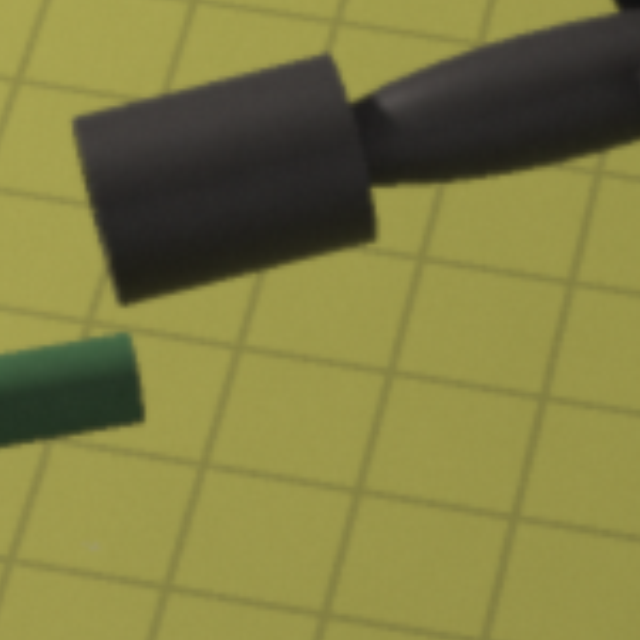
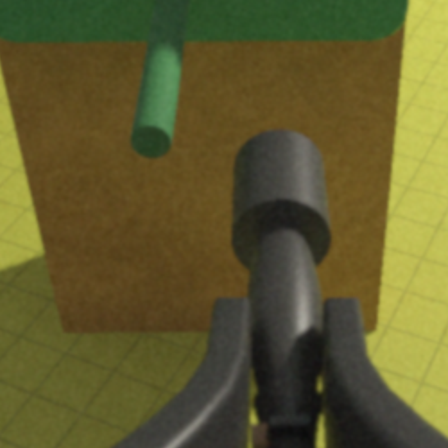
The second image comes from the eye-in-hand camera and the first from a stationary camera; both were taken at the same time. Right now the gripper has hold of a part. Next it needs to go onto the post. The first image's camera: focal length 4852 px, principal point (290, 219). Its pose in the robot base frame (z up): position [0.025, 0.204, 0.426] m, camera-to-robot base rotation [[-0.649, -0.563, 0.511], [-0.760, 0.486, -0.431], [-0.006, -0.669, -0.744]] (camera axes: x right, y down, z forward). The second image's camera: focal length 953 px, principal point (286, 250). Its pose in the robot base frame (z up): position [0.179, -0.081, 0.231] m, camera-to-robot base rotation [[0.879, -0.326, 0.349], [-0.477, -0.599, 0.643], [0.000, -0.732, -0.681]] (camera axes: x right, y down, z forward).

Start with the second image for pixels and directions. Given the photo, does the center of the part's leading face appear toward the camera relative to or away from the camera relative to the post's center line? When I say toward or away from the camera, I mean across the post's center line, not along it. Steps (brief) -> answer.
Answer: The second image: leading end at (278, 168), post at (150, 142)
The first image: leading end at (94, 212), post at (135, 377)
Let g be the gap along the axis, d the offset away from the second image's camera, and s the offset to the right in the second image
s ≈ 23.4 mm
In the second image it looks 0.8 mm out along the axis: 0.6 g + 0.79 d - 0.09 s = 0.8
In the first image it looks -1.0 mm out along the axis: 0.99 g - 0.07 d - 0.08 s = -1.0
Solving: g = 1.1 mm, d = 2.9 mm
=> Away
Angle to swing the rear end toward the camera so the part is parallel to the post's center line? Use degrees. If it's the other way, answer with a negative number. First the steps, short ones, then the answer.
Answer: If it were straight, the part would be seen about 38° from end-on
It's seen about 32° from end-on
Its rear end leans 38 - 32 = 6° toward the camera, so its leading end points away from the camera
=> -6
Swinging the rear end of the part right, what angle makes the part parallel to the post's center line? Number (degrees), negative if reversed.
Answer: 0
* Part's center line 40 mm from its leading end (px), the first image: (553, 95)
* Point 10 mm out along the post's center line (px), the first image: (257, 356)
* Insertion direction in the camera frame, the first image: [-0.98, 0.17, -0.14]
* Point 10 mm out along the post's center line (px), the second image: (145, 176)
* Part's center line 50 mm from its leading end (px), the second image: (286, 356)
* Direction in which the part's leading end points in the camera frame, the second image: [-0.03, -0.60, 0.80]
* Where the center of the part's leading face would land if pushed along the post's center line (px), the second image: (278, 164)
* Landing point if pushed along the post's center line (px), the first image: (83, 214)
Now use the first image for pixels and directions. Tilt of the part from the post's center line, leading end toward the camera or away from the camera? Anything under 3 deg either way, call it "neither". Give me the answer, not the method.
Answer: Away
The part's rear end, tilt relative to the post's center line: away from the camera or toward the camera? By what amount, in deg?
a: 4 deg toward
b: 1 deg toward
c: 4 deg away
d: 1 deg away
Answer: a
